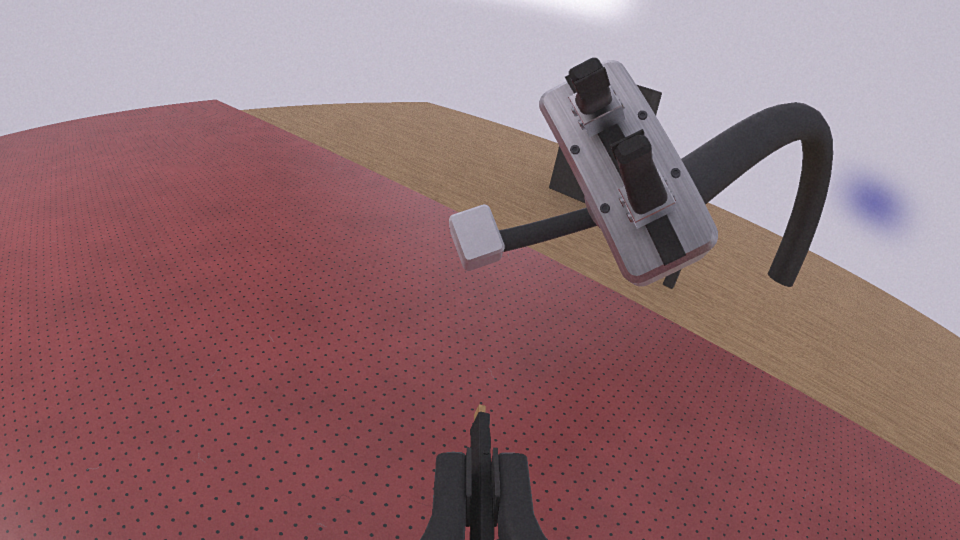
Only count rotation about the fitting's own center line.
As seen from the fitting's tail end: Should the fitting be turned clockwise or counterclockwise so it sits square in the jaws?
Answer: Counterclockwise
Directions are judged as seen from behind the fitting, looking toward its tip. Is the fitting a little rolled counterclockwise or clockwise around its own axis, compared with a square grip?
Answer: Clockwise
